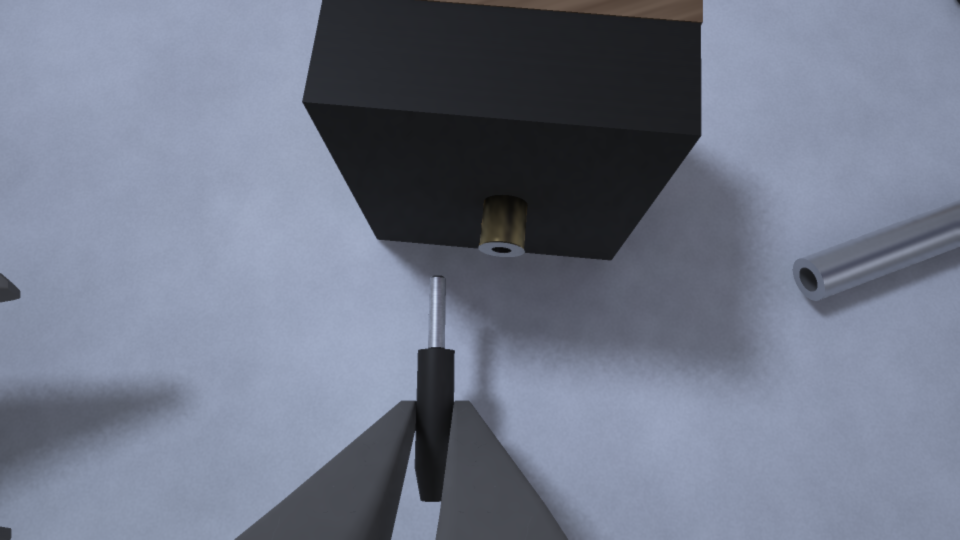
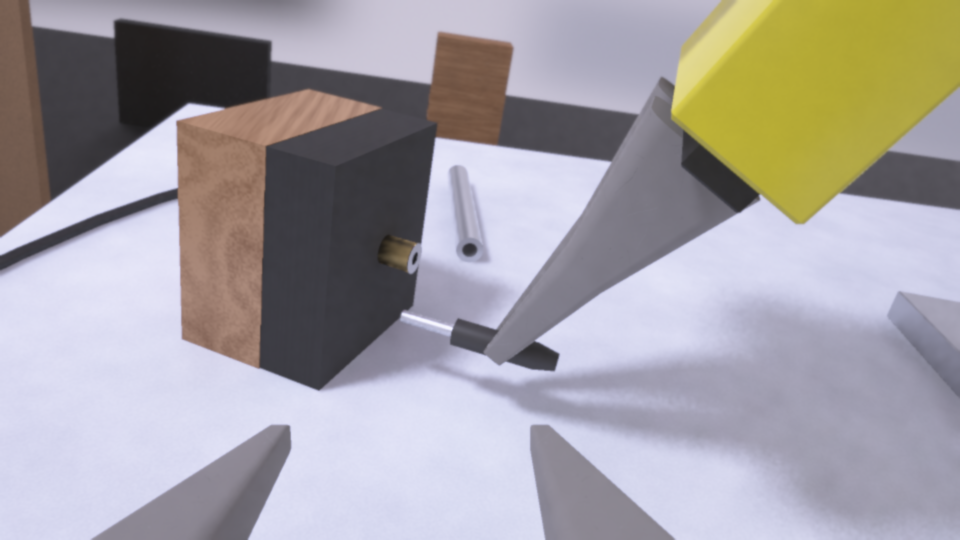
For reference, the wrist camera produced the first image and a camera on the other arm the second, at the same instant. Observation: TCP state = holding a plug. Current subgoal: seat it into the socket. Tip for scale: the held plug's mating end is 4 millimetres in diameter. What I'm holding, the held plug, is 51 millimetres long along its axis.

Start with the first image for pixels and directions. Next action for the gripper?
Tilt the plug's rear end 5.4 degrees left, pivoting on its tip. Shift the plug 14.1 mm right and 14.0 mm closer to the camera. Then guide it straight in.
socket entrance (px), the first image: (501, 249)
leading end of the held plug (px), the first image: (437, 276)
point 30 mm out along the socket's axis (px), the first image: (489, 385)
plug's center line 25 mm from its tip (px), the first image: (435, 380)
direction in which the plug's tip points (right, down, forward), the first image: [0.00, -0.97, 0.25]
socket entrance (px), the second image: (414, 258)
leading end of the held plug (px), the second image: (401, 315)
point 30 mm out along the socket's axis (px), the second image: (499, 285)
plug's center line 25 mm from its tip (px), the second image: (475, 337)
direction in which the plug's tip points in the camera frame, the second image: [-0.95, -0.27, 0.18]
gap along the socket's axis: 4.1 mm
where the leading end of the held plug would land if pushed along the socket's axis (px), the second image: (389, 311)
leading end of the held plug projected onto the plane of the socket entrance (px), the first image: (439, 260)

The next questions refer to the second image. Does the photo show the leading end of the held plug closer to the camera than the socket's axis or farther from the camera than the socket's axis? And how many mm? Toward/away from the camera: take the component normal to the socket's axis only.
6.5 mm closer

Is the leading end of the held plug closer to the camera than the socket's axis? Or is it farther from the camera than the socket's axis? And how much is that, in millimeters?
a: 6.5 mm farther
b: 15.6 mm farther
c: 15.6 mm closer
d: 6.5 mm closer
d
